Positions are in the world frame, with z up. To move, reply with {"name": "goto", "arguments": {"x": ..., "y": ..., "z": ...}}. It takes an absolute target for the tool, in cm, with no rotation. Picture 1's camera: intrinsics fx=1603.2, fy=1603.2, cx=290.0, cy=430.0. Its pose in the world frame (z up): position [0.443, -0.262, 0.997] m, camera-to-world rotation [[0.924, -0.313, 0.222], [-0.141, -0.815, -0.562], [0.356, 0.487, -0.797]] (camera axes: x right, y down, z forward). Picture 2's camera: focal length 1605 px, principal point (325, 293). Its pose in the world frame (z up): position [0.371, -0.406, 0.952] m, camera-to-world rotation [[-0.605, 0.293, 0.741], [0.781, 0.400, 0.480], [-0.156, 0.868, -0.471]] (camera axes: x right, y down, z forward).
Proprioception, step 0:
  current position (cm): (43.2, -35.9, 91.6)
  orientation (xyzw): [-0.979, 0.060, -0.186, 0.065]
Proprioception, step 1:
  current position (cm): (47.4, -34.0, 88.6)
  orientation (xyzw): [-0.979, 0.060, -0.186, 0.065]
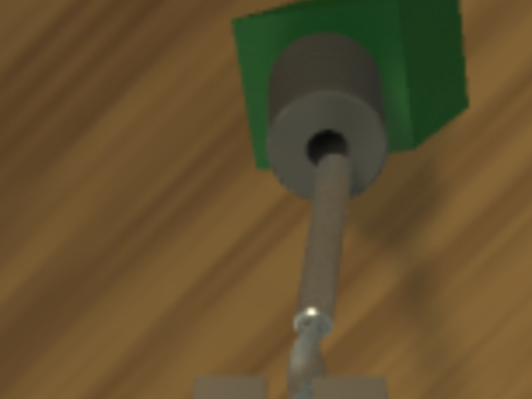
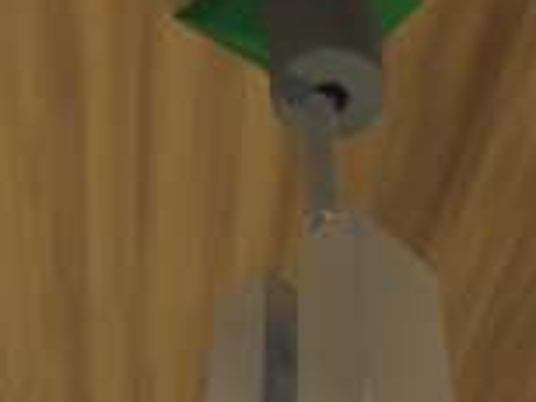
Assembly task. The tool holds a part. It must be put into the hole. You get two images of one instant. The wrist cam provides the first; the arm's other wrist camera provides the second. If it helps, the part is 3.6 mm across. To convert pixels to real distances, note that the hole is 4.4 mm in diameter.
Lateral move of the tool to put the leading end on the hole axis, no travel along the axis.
{"name": "goto", "arguments": {"x": 47.3, "y": -33.9, "z": 88.6}}
